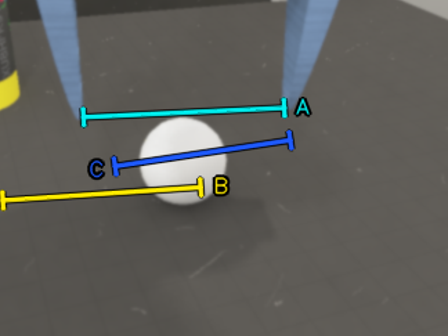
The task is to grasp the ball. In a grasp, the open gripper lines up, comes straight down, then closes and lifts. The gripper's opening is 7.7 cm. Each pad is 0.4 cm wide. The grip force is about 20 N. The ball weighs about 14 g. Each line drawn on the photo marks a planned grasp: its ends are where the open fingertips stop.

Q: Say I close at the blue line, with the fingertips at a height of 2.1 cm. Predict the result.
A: It's held firmly, and lifts cleanly.
